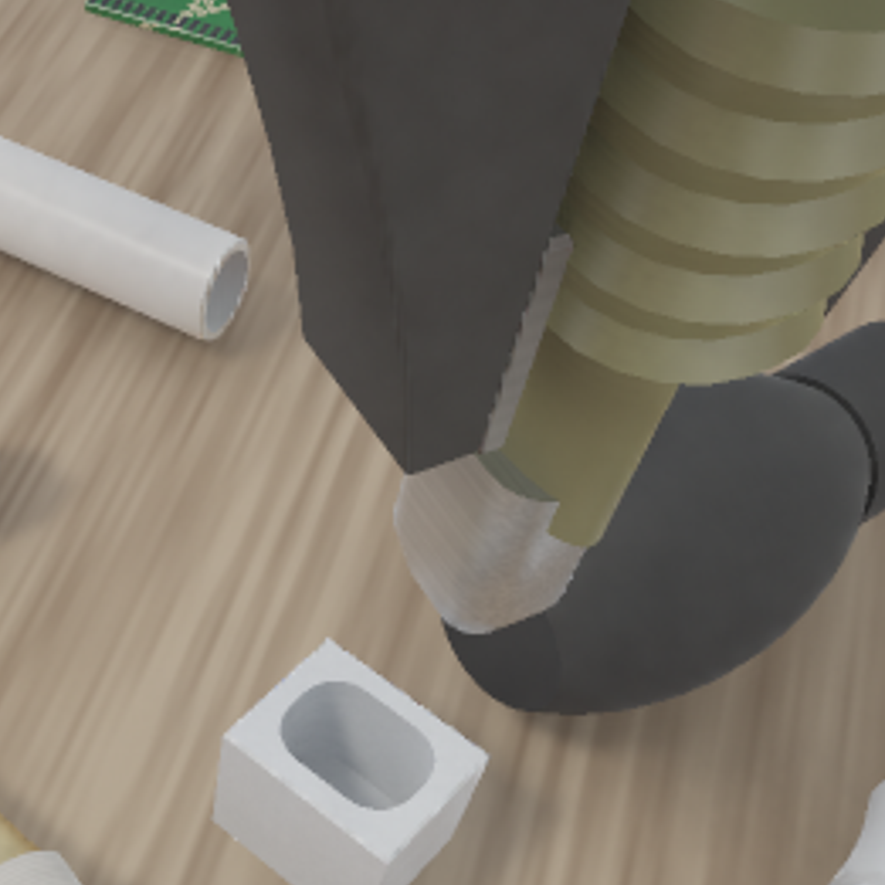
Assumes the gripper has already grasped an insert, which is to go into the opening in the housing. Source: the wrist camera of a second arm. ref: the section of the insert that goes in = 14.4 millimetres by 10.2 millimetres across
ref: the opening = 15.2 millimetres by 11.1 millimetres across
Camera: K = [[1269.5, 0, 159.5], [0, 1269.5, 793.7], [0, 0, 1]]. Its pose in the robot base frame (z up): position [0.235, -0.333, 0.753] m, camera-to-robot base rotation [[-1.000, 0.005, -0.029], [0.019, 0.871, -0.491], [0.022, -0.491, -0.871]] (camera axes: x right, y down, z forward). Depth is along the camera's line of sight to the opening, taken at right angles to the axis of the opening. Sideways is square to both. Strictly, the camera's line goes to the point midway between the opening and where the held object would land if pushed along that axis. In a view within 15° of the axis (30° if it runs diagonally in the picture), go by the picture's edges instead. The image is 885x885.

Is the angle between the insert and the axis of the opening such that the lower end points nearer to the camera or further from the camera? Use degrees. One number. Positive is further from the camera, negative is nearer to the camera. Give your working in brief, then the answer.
Lower end at (465, 580)
30 mm back along its center line: (590, 258)
If it were straight, that would be at (583, 254)
The difference has a component of 2.2 px nearer to the camera
At about 10.97 px/mm, that's 2.2 / 10.97 = 0.2 mm
Its back end leans asin(0.2 / 30) = 0° that way
Answer: 0
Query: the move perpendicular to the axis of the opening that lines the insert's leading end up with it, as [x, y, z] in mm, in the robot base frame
[4.4, -1.1, 0.0]
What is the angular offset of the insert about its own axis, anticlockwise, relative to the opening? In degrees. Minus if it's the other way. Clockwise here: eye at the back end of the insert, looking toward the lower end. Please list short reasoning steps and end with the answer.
Across its lower end, its midline runs from (432, 534) to (500, 628)
Matched to the opening, that would run from (414, 545) to (518, 616)
So it's rolled about 22° clockwise
Answer: -22
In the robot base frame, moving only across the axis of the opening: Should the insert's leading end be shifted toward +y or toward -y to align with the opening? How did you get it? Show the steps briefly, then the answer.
Move to the right ≈ -4.5 mm, along [-0.93, 0.36, 0.00]
Move further from the camera ≈ -0.6 mm, along [-0.36, -0.93, 0.00]
y: -4.5 × 0.36 + -0.6 × -0.93 = -1.1 mm
Answer: -y
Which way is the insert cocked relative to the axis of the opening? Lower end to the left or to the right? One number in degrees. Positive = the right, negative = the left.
-1
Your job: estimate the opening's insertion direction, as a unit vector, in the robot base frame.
[0.00, 0.00, -1.00]
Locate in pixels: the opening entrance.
(357, 743)
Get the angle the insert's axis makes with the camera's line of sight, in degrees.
41°
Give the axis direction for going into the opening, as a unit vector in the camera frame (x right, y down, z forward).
[-0.02, 0.49, 0.87]
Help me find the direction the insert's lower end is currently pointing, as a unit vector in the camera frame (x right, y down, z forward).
[-0.03, 0.48, 0.88]
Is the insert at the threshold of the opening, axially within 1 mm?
no
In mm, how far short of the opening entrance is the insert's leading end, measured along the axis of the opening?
26.3 mm
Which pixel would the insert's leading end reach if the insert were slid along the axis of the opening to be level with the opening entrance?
(402, 752)
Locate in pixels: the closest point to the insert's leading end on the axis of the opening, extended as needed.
(409, 569)
